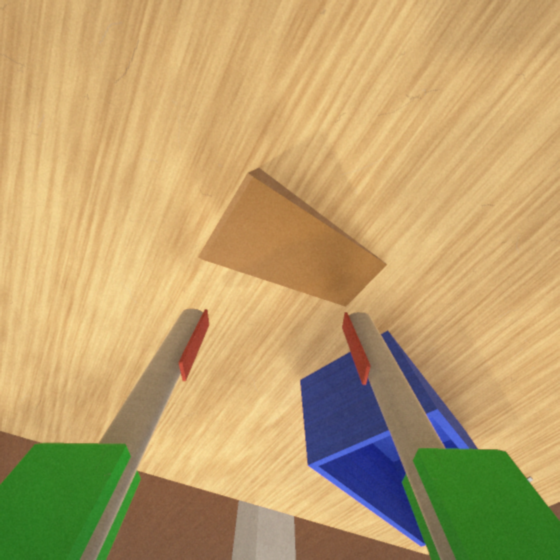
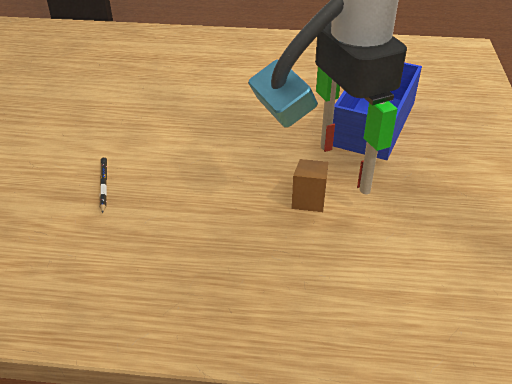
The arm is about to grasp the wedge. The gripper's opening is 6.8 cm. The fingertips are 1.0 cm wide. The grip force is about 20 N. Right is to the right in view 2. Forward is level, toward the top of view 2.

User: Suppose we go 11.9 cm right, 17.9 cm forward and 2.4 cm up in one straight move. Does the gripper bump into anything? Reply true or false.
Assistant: true
